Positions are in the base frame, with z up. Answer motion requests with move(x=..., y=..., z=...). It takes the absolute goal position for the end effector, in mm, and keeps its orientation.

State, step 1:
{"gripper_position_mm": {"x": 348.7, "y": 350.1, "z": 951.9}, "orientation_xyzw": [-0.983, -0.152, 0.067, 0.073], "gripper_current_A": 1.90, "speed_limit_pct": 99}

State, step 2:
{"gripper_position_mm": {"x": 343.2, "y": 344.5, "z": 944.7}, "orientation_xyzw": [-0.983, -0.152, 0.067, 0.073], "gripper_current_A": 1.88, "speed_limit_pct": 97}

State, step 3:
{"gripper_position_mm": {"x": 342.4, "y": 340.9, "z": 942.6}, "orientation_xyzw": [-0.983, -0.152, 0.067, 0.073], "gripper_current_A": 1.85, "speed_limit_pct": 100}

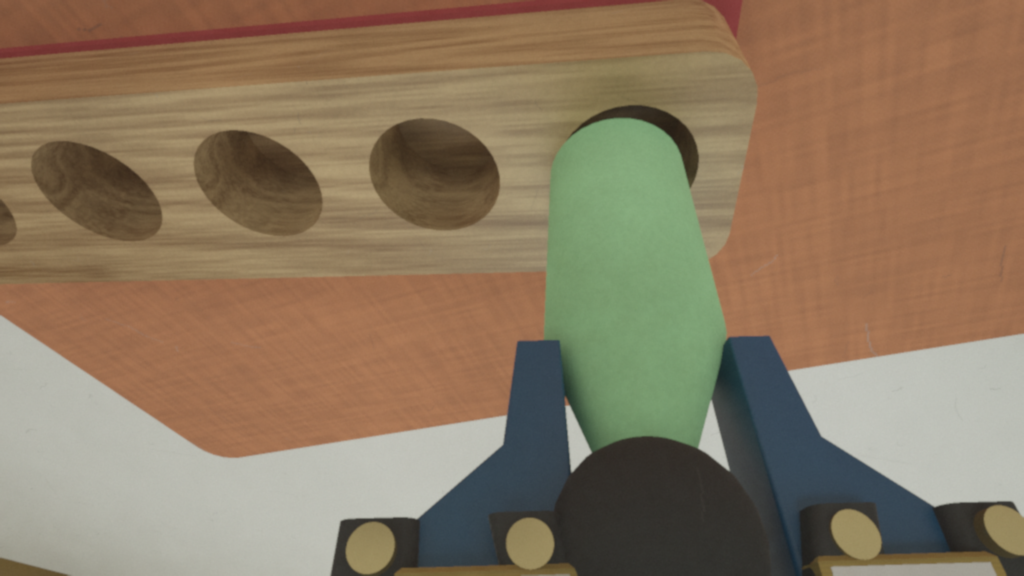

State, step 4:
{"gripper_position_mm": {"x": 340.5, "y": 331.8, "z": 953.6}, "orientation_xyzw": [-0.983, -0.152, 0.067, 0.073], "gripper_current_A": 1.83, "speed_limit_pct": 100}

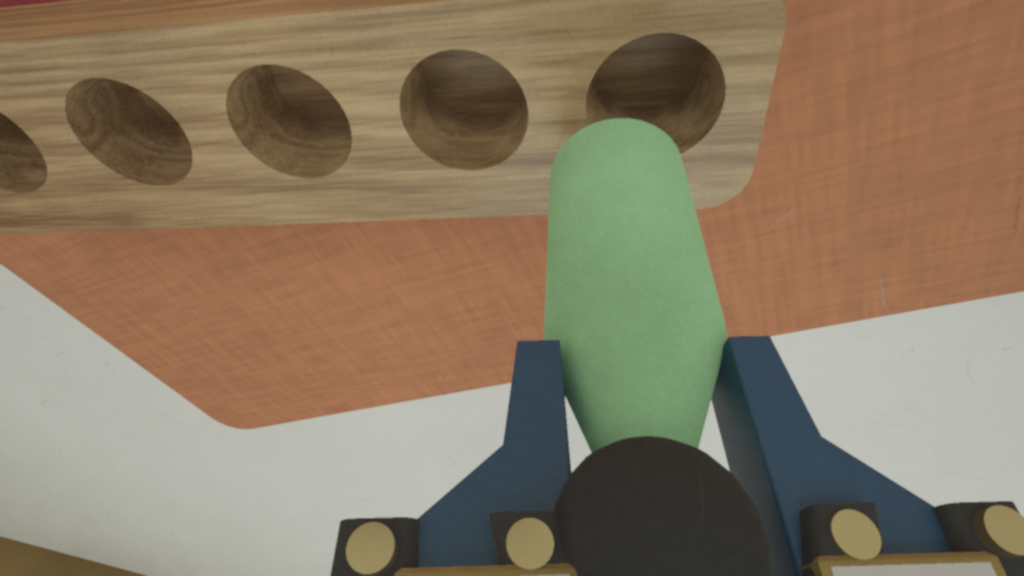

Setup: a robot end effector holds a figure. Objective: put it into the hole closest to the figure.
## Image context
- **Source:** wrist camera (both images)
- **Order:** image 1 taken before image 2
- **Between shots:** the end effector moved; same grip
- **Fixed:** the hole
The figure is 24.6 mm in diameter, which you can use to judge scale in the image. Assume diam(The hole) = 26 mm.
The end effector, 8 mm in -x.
move(x=332.5, y=331.8, z=953.6)
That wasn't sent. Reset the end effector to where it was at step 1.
move(x=348.7, y=350.1, z=951.9)
